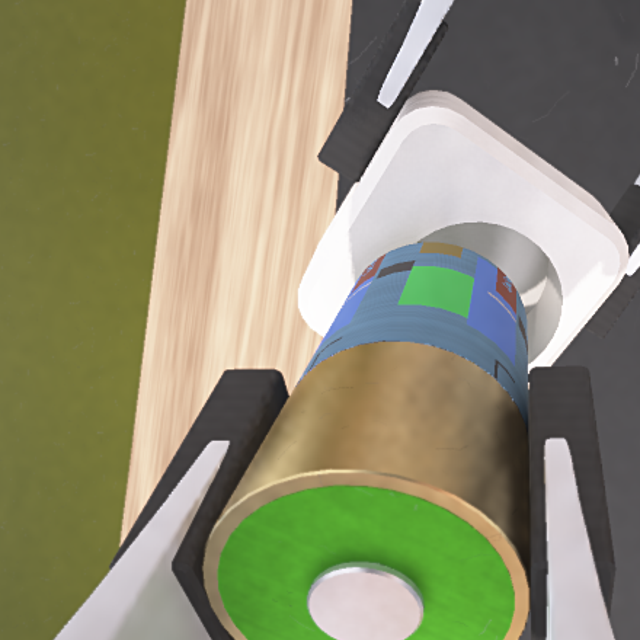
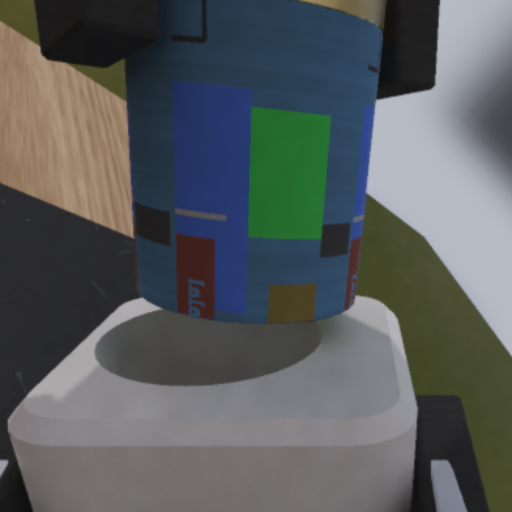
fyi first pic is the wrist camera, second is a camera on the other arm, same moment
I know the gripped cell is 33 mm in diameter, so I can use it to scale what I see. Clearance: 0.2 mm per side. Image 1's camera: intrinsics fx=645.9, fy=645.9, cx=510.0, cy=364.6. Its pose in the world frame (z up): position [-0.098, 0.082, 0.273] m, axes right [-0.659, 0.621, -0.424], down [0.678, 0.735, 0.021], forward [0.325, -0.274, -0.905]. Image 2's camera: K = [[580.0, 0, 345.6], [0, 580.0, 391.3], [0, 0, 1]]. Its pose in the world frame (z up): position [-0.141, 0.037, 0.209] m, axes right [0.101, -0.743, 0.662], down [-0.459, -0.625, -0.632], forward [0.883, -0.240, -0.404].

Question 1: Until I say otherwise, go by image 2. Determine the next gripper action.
Tilt the gripped cell's tail end 6° left and 2° toward the camera, pivoting on its tip. Shift the gripped cell 6.1 mm left and 4.1 mm toward the camera. Then push it straight in.
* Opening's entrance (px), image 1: (475, 307)
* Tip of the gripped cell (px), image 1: (437, 328)
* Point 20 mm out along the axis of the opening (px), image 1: (481, 360)
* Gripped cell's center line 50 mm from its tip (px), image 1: (387, 522)
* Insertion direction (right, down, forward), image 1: [-0.10, -0.50, 0.86]
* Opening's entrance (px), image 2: (212, 336)
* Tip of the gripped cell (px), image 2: (249, 292)
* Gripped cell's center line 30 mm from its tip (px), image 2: (255, 73)
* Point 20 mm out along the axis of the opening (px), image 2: (196, 198)
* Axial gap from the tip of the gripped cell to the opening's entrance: 5.2 mm
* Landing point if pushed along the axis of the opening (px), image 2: (251, 323)
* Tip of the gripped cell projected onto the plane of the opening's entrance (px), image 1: (437, 315)
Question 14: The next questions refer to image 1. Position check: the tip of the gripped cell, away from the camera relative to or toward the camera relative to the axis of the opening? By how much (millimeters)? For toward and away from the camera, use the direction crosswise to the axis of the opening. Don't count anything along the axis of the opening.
Away, 1.3 mm
